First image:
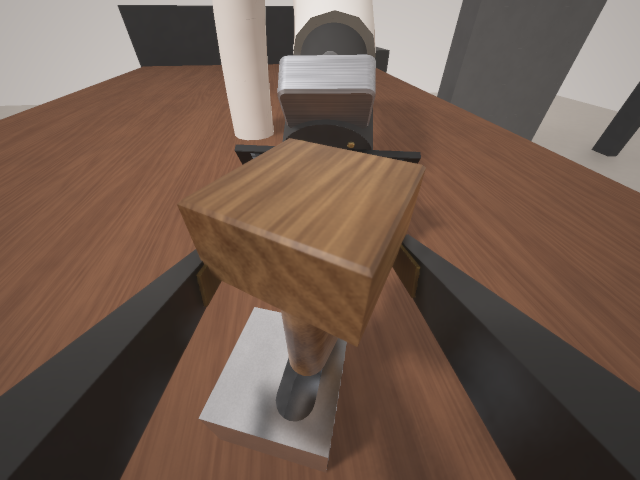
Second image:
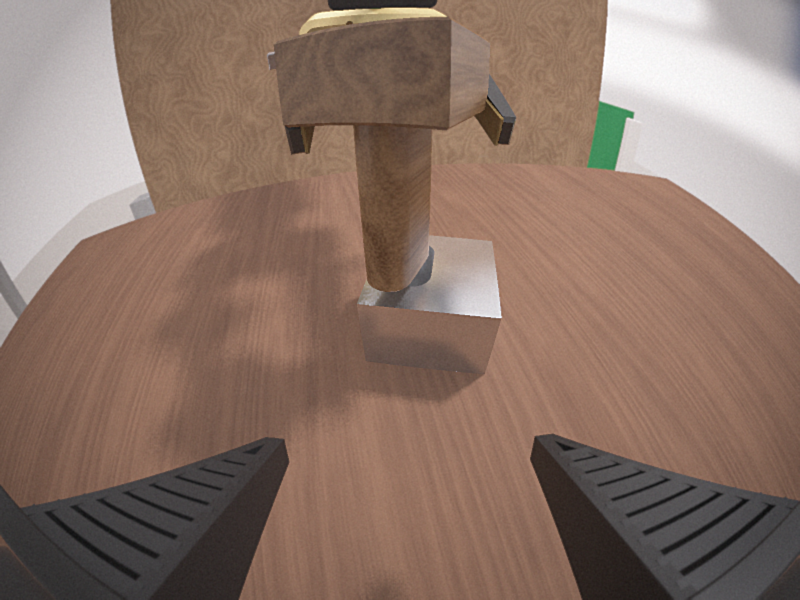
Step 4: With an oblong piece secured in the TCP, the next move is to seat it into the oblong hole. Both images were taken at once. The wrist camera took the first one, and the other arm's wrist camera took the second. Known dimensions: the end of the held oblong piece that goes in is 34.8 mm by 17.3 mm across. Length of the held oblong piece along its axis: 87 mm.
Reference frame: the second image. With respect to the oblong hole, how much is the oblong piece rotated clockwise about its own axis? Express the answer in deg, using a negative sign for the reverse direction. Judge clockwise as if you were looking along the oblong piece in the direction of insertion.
14.7
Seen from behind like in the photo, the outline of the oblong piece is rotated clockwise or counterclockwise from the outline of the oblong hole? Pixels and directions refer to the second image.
clockwise
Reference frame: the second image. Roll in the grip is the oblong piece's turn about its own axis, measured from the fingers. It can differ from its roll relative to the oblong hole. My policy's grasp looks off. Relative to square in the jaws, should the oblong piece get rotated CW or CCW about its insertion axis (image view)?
CCW
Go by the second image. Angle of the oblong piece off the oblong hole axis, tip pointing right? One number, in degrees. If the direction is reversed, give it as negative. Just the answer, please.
0.1
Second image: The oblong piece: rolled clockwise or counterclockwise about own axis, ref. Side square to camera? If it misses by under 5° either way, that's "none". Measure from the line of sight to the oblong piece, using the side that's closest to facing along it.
Clockwise
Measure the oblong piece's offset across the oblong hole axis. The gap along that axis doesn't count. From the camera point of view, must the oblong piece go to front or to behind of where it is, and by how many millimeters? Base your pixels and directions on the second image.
To behind, 14.2 mm
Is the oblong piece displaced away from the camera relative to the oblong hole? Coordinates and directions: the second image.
No
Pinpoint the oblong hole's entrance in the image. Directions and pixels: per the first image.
(301, 377)
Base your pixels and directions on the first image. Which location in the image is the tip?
(316, 341)
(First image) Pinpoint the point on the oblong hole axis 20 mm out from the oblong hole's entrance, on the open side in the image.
(299, 358)
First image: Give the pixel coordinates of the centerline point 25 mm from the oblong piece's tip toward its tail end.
(316, 312)
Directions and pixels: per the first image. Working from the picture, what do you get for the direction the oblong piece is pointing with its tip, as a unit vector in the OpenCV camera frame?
[0.00, 0.75, 0.66]
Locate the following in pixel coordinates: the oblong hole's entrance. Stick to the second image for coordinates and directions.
(413, 262)
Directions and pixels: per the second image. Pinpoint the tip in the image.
(399, 266)
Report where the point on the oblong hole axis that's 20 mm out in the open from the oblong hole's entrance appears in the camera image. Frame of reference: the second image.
(413, 223)
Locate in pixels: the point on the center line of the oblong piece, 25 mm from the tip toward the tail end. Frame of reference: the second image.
(397, 210)
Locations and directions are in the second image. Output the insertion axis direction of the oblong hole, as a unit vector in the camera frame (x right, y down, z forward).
[0.02, 0.75, 0.66]
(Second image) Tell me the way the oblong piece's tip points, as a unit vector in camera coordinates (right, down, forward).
[0.02, 0.75, 0.66]
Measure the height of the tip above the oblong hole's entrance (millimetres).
7.7
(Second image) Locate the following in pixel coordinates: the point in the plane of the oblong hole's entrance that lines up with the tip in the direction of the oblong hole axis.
(399, 281)
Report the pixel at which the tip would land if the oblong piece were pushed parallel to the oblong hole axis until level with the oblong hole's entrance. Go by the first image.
(316, 348)
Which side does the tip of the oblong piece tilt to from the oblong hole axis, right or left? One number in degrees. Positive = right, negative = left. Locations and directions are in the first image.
-0.1
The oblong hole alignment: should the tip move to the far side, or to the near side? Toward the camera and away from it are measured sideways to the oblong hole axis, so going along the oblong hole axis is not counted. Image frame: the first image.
Near side
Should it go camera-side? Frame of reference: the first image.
Yes.
